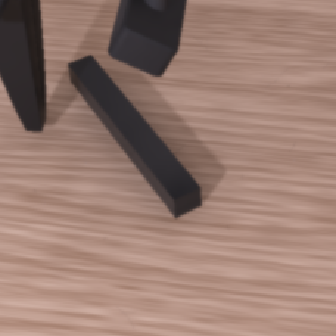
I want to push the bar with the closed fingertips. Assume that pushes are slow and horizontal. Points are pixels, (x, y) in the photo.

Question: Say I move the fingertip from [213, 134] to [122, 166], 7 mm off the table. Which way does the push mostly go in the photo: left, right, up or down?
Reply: left

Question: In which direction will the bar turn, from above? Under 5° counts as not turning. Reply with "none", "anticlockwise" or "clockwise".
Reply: clockwise
